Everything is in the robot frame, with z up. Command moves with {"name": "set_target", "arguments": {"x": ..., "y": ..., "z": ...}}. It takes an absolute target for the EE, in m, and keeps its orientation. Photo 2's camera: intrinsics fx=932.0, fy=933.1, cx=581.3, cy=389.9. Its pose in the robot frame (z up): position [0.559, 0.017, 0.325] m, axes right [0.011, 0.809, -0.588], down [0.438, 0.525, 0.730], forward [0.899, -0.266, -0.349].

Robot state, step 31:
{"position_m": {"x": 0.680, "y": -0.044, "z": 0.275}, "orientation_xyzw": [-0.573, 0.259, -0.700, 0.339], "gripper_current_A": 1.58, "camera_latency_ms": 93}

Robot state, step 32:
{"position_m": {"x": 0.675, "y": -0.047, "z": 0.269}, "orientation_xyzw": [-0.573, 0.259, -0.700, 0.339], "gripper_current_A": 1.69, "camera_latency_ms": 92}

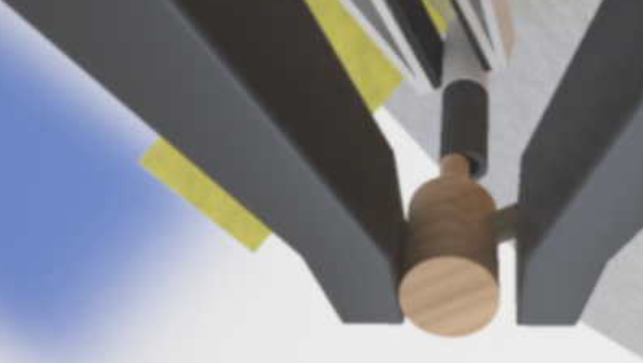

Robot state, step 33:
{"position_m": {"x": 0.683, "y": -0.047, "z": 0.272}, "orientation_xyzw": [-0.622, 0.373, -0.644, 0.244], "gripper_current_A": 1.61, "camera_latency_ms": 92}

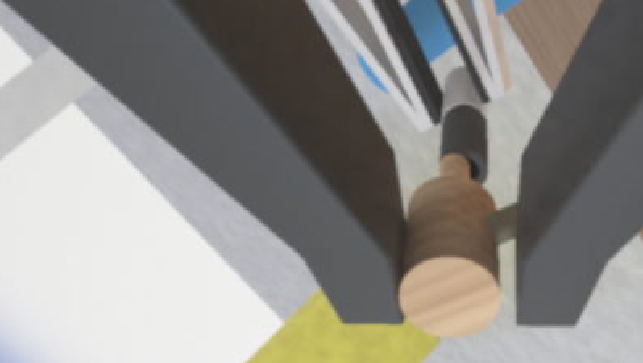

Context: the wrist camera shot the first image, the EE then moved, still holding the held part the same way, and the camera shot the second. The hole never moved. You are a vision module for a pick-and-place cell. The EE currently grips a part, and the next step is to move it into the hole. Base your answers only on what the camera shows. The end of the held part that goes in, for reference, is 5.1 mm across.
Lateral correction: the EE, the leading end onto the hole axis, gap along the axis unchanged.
{"name": "set_target", "arguments": {"x": 0.684, "y": -0.046, "z": 0.271}}
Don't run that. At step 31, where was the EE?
{"x": 0.680, "y": -0.044, "z": 0.275}
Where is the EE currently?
{"x": 0.683, "y": -0.047, "z": 0.272}
